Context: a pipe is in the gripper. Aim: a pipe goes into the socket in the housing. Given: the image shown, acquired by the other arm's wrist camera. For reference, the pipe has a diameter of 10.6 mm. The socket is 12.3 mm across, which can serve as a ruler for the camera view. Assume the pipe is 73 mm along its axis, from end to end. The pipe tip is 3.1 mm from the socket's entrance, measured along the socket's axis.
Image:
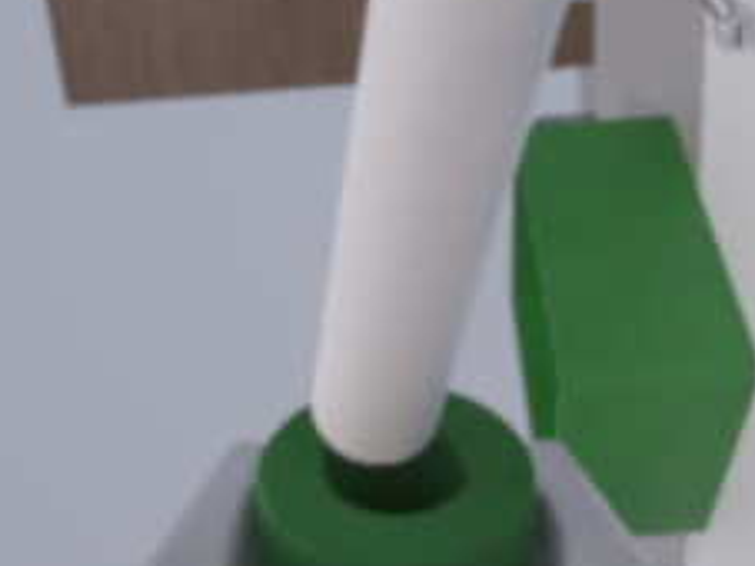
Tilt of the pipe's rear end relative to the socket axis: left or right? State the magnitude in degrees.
8° right
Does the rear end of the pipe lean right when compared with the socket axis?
Yes
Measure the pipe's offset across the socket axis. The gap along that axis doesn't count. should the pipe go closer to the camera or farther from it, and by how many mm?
closer to the camera, 3 mm
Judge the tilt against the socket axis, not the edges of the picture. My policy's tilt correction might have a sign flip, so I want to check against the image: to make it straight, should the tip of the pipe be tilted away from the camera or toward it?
The tip should be tilted toward the camera.
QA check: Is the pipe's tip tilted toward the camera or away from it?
The tip is tilted 20° away from the camera.
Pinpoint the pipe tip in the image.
(375, 405)
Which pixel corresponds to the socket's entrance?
(395, 462)
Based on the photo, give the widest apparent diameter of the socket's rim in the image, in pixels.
150
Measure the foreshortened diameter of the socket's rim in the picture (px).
100
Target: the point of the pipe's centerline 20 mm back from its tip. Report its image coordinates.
(411, 246)
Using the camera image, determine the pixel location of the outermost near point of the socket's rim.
(396, 516)
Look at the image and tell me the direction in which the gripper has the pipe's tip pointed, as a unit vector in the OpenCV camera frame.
[-0.14, 0.73, 0.67]
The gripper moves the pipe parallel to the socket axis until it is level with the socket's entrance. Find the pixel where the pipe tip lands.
(376, 435)
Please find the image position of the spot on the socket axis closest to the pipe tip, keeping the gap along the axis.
(395, 431)
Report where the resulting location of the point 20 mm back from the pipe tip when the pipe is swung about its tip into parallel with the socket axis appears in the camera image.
(373, 187)
